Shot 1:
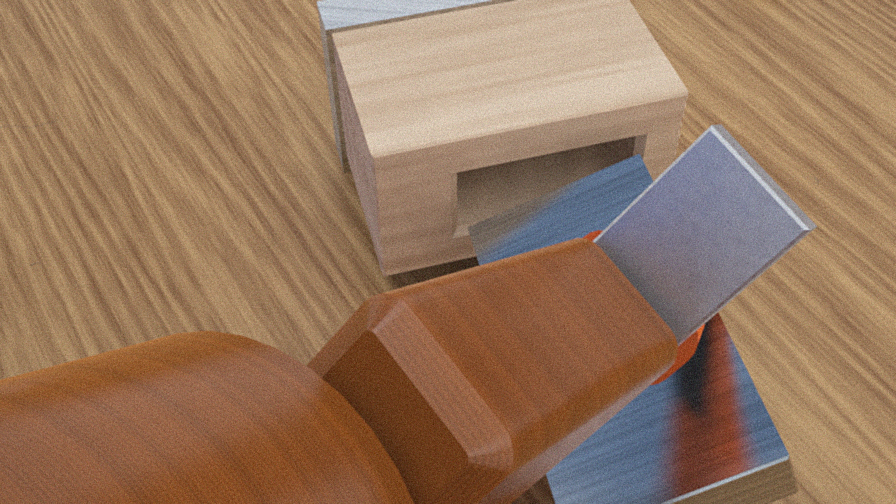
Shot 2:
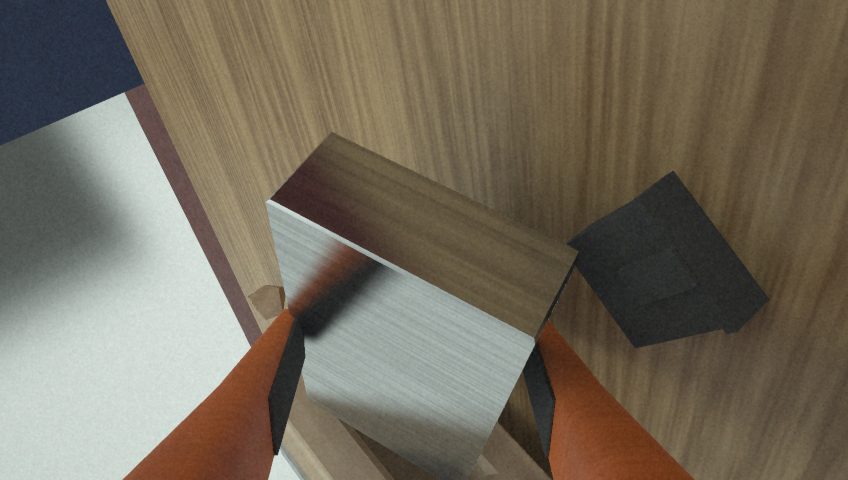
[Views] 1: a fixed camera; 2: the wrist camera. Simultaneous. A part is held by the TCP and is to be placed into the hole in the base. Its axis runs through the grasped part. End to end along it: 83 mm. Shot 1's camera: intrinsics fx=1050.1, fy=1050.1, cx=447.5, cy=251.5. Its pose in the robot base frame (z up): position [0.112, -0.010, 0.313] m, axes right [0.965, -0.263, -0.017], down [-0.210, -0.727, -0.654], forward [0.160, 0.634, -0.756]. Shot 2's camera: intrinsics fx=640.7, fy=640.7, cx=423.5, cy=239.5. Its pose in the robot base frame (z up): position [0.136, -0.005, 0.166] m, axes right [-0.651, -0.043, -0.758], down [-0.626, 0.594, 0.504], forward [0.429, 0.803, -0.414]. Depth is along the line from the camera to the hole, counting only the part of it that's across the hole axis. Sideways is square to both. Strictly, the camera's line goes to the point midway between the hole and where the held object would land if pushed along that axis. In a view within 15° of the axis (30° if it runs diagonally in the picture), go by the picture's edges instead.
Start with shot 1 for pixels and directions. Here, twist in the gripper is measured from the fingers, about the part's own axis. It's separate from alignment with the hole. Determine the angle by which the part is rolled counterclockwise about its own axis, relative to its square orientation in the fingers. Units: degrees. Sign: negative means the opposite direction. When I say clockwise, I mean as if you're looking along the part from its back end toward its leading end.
-30
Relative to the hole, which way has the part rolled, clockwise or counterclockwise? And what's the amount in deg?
20 degrees counterclockwise
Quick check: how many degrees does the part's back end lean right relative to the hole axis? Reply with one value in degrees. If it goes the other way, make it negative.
-2
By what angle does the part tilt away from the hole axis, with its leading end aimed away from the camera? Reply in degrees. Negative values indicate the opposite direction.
1
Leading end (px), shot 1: (561, 210)
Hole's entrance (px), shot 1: (548, 186)
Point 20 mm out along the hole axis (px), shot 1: (575, 244)
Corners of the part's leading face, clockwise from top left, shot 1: (469, 226), (637, 154), (651, 195), (491, 263)
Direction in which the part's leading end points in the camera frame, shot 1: [-0.22, -0.74, 0.64]
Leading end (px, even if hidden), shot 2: (400, 416)
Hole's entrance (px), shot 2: (402, 428)
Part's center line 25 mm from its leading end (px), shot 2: (404, 378)
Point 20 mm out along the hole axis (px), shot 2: (403, 398)
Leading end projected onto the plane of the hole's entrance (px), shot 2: (399, 429)
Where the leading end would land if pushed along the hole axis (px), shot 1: (549, 184)
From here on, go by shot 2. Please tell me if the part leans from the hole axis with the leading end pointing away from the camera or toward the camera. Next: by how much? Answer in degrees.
2 degrees away
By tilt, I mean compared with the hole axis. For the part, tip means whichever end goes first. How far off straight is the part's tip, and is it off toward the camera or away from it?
2°, away from the camera
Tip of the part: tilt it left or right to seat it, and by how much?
Right by 2°
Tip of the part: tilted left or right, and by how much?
Left by 2°
